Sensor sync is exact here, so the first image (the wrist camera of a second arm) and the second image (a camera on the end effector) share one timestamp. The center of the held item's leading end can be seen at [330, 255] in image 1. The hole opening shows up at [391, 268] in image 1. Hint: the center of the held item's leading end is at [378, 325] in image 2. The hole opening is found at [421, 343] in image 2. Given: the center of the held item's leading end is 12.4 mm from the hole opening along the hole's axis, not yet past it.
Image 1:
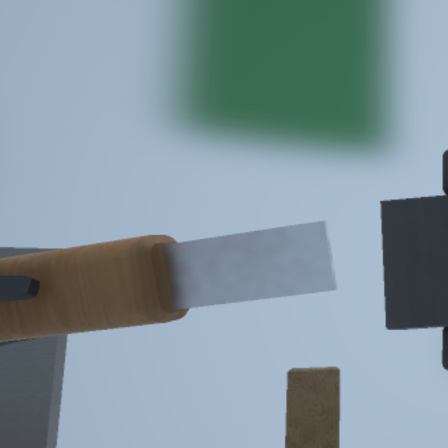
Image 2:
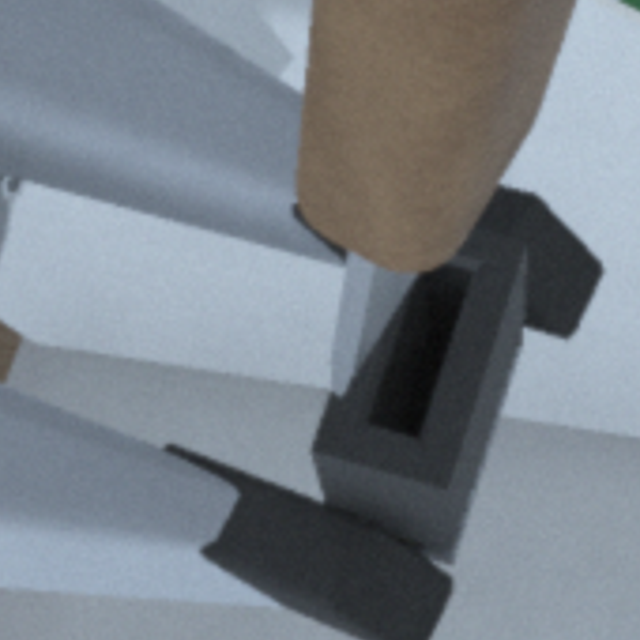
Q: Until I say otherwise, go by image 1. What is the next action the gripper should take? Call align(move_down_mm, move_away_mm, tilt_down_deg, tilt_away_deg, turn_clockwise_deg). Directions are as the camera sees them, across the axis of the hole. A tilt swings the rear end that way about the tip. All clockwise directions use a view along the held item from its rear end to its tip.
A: align(3.9, 1.9, -3, -7, -12)
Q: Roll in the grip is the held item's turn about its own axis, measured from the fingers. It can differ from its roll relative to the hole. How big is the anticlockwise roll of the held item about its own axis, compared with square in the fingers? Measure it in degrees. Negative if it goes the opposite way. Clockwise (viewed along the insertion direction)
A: -28.8
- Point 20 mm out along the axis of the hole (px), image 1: [301, 275]
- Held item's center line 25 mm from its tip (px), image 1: [228, 269]
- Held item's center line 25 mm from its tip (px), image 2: [401, 224]
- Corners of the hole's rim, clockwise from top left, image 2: [423, 253], [474, 267], [418, 436], [365, 421]
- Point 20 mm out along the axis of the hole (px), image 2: [414, 269]
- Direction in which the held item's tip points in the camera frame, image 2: [-0.14, 0.42, 0.90]
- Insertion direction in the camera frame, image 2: [-0.01, 0.43, 0.90]
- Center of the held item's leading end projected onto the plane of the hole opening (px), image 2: [384, 368]
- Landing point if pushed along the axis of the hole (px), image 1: [387, 250]
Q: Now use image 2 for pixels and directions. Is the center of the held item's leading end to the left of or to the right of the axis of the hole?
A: Left
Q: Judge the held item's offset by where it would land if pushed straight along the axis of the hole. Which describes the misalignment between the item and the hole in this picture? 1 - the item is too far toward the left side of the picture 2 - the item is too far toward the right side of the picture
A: 1
